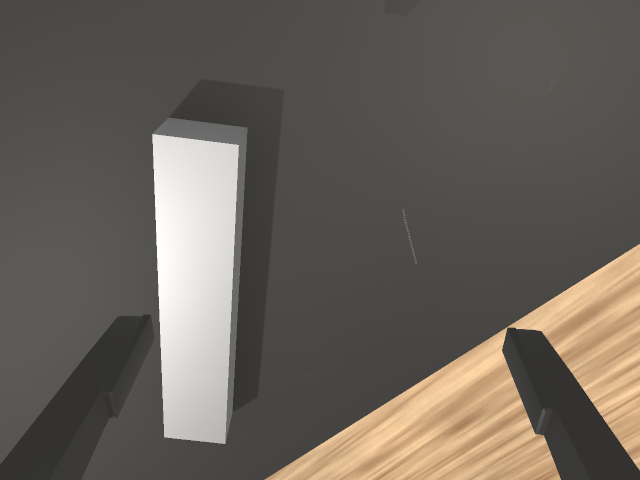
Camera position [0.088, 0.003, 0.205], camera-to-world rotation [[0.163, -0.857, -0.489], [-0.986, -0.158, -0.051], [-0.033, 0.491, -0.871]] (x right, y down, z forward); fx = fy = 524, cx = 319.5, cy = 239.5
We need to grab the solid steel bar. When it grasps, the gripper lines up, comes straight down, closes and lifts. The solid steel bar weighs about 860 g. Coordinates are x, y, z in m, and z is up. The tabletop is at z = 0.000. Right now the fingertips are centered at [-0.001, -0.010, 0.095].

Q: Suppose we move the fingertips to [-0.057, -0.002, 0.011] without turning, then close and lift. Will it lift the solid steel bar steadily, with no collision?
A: No.

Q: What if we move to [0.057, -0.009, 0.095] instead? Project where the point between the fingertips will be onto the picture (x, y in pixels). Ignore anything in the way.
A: [370, 120]

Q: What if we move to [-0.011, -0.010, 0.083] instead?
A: [322, 331]

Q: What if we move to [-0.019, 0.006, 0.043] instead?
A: [278, 272]
